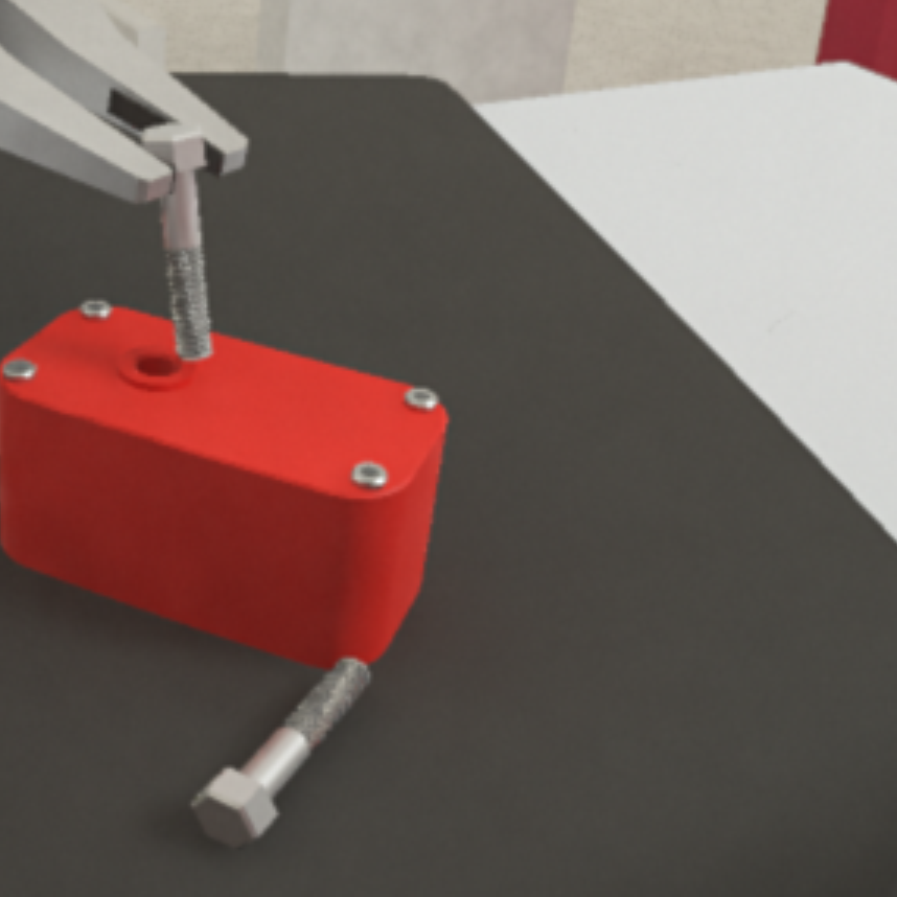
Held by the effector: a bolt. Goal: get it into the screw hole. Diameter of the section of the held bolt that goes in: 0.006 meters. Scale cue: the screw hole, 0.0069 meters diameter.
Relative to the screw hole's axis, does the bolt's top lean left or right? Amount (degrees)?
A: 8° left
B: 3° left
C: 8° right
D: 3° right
A

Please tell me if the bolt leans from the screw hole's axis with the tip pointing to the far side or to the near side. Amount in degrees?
Near side, 7°

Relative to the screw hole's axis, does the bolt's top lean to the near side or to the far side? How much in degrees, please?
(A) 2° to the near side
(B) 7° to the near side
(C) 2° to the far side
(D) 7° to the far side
D
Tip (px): (194, 354)
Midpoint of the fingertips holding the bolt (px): (197, 173)
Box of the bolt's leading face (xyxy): [177, 347, 211, 361]
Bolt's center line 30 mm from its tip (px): (176, 178)
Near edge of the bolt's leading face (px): (194, 361)
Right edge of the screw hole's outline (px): (177, 365)
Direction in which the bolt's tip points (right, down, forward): [0.07, 0.96, 0.26]
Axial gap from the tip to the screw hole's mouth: 2.2 mm
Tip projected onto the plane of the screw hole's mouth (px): (193, 365)
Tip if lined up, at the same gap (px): (157, 352)
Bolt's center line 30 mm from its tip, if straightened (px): (204, 185)
